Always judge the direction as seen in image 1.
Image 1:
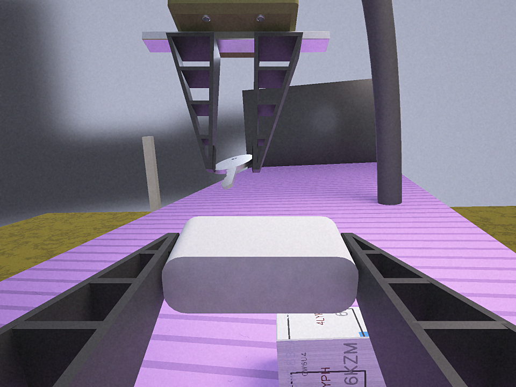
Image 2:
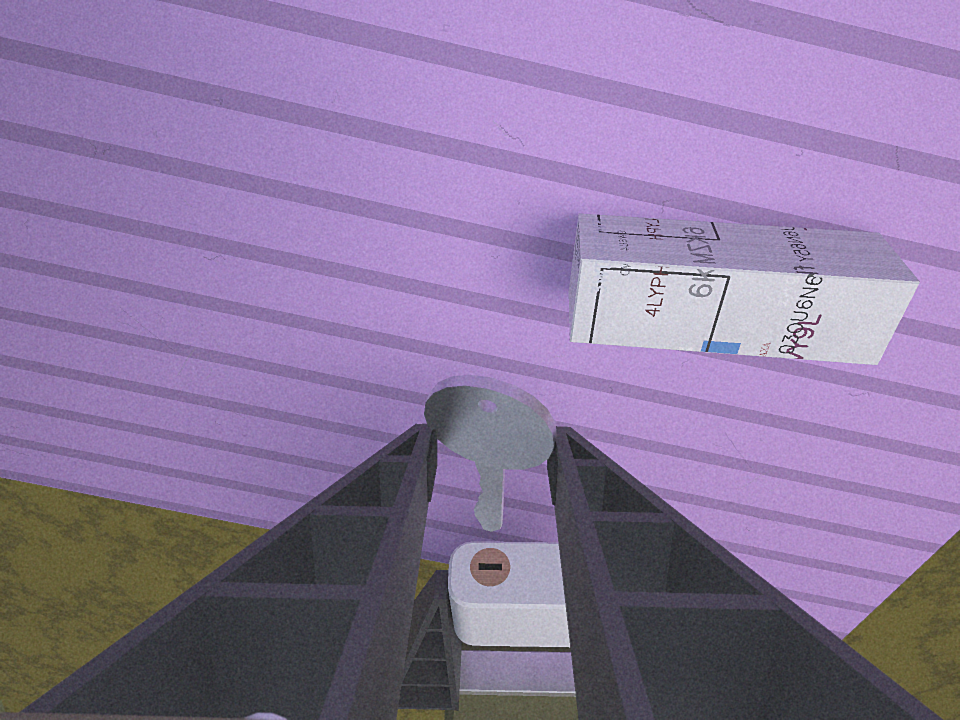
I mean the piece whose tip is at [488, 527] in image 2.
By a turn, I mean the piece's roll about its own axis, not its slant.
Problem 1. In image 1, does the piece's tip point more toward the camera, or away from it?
Toward
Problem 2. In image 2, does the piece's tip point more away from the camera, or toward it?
Away
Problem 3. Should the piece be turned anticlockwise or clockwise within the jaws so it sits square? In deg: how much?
Clockwise, 15°
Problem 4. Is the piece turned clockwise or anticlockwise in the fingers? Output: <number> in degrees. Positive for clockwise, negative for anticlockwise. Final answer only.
-15
